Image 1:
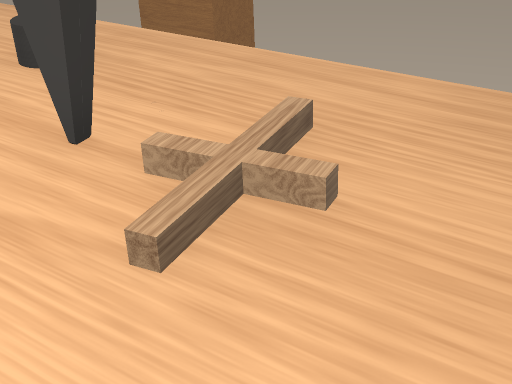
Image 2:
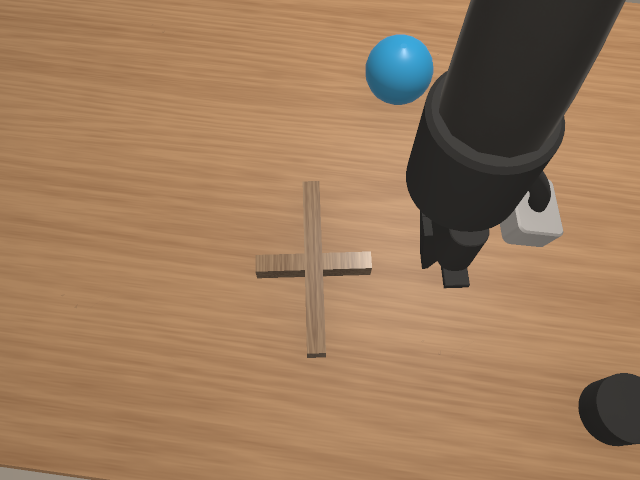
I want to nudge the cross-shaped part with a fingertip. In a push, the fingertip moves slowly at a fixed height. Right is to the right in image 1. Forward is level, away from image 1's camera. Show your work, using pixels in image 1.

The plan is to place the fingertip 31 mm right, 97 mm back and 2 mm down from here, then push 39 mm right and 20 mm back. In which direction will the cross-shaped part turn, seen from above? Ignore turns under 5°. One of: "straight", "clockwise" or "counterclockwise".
Center of mass: (236, 168)
Path: (103, 235) to (189, 258)
Looking along the push, its line passes 73 mm right of the center of mass.
Pushing on the right turns it counterclockwise.
Answer: counterclockwise
